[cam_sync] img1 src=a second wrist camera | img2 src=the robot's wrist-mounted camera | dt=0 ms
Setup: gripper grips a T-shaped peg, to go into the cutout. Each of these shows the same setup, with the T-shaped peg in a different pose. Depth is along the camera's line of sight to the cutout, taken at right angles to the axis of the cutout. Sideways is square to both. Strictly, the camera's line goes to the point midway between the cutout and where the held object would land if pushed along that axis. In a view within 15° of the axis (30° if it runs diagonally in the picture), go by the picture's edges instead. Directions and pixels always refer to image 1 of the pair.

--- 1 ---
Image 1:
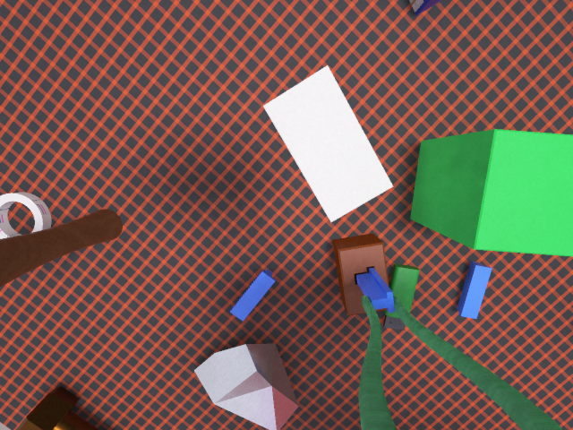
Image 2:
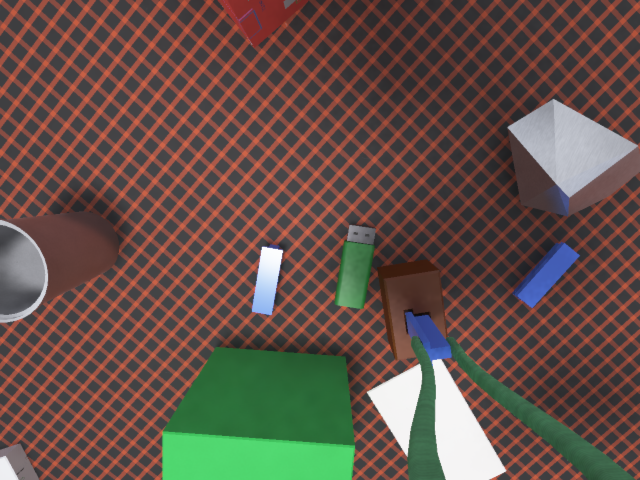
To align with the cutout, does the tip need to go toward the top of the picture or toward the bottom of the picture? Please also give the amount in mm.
down, 0.3 mm

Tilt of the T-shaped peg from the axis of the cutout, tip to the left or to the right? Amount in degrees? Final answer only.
0°

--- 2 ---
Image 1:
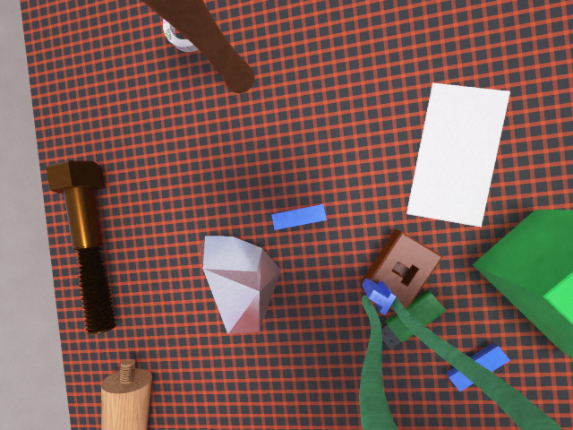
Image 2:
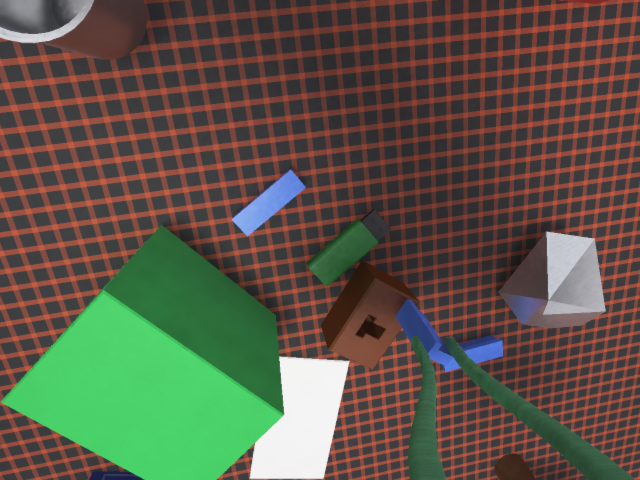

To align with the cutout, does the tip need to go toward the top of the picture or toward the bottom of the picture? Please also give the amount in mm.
up, 8.8 mm

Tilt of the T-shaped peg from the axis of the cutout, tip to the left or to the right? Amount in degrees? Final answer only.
left, 2°

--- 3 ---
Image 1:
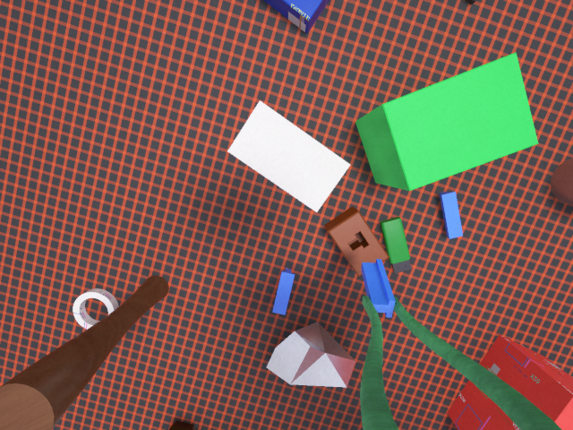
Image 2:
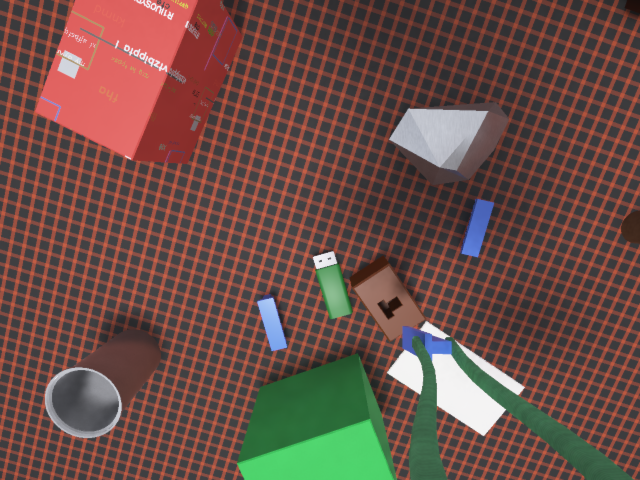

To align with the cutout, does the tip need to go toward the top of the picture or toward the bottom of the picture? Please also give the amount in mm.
up, 1.6 mm

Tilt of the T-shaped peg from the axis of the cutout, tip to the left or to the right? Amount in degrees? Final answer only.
right, 3°

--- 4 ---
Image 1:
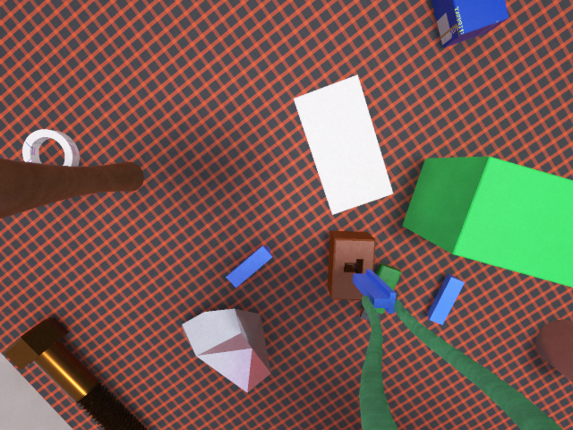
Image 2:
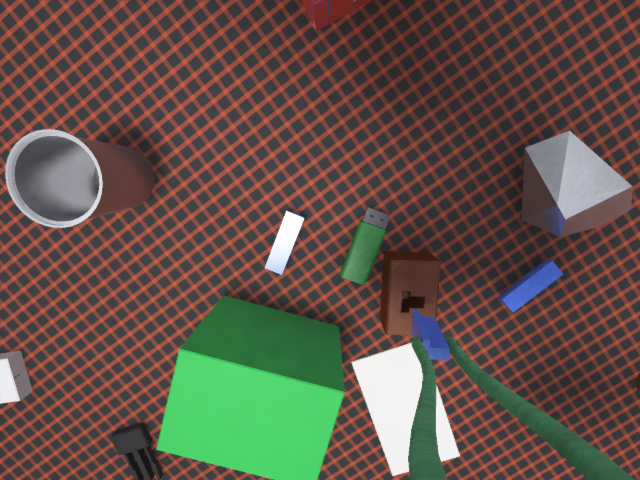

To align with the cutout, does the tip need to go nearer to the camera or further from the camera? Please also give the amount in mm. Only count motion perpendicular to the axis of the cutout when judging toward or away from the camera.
further, 1.3 mm

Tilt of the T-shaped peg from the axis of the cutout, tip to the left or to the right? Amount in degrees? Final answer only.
left, 5°
